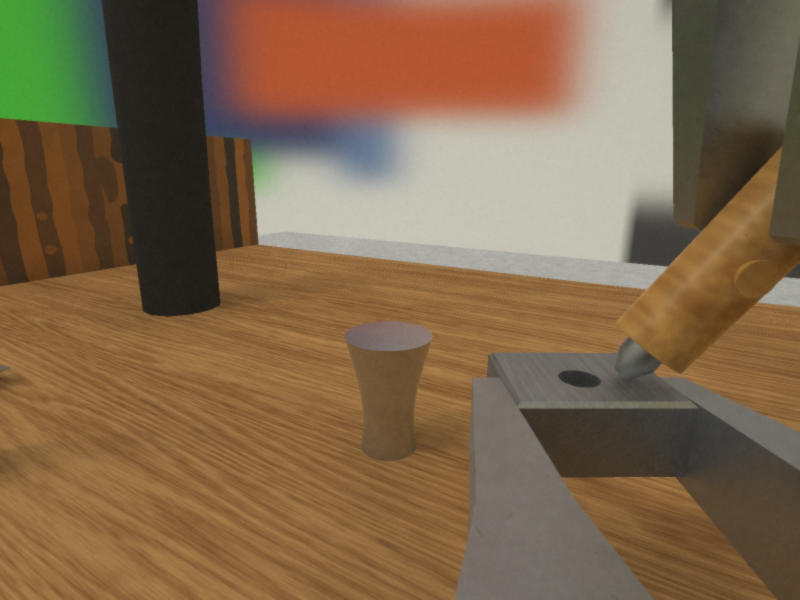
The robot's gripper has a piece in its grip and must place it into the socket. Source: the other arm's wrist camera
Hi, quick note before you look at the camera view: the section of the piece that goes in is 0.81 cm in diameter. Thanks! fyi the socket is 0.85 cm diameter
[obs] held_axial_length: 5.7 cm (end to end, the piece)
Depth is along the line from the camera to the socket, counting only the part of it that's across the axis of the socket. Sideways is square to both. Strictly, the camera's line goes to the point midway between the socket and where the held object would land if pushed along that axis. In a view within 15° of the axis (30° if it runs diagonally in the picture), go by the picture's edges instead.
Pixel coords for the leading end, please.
(621, 373)
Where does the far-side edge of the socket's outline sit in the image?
(581, 371)
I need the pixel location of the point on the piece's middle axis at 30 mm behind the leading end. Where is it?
(734, 259)
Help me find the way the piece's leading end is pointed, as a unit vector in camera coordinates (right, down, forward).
[-0.55, 0.77, 0.33]
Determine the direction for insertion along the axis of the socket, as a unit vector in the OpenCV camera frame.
[-0.01, 0.96, 0.27]
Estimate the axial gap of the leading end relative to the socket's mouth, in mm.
1.2 mm
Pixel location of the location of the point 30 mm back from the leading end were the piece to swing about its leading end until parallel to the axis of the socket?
(642, 229)
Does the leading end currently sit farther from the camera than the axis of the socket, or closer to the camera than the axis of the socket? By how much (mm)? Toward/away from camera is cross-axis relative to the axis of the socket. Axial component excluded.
farther, 3.8 mm
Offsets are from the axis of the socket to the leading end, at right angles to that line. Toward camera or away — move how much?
3.8 mm toward the camera.
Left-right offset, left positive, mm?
-7.8 mm
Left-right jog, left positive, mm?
7.8 mm
